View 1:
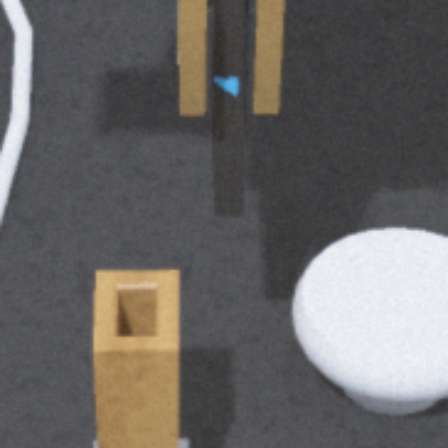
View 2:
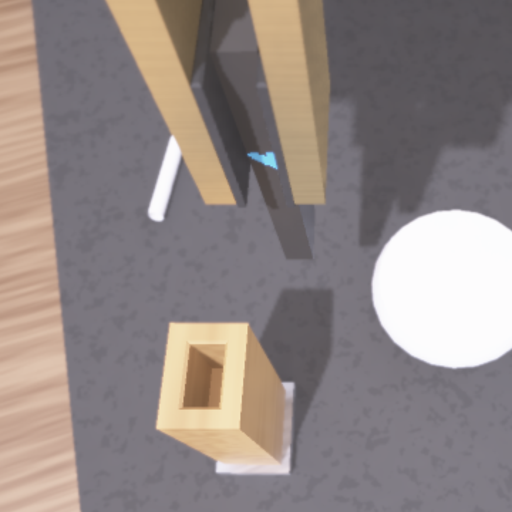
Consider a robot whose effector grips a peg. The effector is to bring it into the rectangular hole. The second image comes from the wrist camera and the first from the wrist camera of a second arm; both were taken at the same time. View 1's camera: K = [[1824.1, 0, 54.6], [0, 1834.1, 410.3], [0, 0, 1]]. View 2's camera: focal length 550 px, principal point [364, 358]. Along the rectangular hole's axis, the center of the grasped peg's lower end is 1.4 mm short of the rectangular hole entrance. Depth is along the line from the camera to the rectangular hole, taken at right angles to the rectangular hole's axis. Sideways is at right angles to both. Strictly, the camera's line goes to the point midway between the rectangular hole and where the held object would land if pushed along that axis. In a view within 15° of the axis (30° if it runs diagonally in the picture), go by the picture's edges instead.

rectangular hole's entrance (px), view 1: [136, 309]
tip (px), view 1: [227, 196]
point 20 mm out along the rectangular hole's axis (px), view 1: [134, 209]
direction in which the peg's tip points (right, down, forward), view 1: [0.07, 0.66, 0.75]
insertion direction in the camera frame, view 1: [0.05, 0.68, 0.73]
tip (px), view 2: [301, 235]
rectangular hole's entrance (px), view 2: [203, 374]
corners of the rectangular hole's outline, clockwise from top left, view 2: [189, 343], [224, 343], [218, 406], [181, 406]
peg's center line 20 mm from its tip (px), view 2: [279, 160]
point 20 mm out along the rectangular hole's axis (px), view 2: [156, 327]
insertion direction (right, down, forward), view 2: [0.01, 0.32, 0.95]
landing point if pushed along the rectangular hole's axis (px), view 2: [301, 239]
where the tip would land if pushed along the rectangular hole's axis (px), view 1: [227, 203]
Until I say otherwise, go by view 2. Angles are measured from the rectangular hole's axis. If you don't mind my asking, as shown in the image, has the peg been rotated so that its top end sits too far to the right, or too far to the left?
Its top end sits 2° too far to the left.
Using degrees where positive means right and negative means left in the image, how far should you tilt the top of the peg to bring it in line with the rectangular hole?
2°
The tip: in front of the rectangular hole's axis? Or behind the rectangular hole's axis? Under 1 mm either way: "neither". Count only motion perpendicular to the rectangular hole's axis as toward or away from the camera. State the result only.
behind
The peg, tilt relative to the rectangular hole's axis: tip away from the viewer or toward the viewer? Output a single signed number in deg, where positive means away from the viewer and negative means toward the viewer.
1
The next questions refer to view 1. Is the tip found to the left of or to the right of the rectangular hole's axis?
right
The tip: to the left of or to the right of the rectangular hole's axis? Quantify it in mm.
14.2 mm right
